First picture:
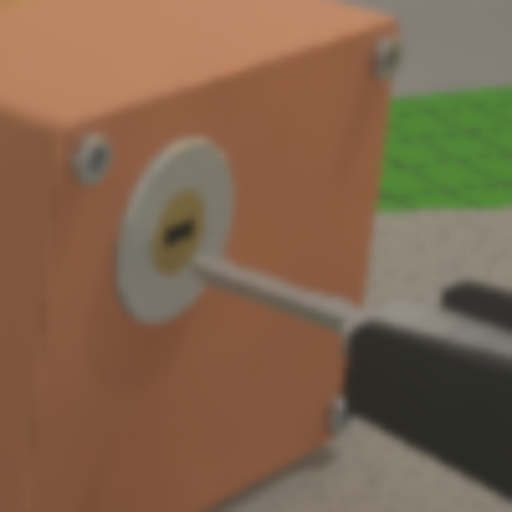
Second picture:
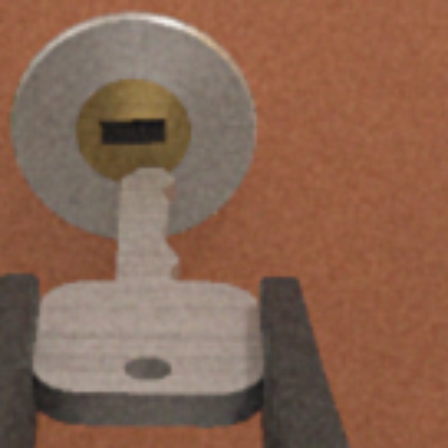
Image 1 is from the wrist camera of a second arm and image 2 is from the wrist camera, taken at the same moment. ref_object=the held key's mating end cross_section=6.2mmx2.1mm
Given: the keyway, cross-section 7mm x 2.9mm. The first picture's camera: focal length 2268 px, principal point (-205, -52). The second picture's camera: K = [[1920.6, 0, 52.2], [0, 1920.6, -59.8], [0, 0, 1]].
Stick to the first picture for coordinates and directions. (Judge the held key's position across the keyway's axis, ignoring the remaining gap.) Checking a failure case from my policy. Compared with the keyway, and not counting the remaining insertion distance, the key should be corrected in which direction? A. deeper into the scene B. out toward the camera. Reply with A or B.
B
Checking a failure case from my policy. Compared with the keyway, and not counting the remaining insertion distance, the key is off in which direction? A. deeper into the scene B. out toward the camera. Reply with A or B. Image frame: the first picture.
A
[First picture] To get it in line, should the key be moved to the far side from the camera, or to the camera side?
To the camera side, 3.4 mm.
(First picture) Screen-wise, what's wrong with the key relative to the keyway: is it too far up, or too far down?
It's too far down on the screen.
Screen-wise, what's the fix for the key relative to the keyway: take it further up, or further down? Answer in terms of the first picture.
Take it further up on the screen.
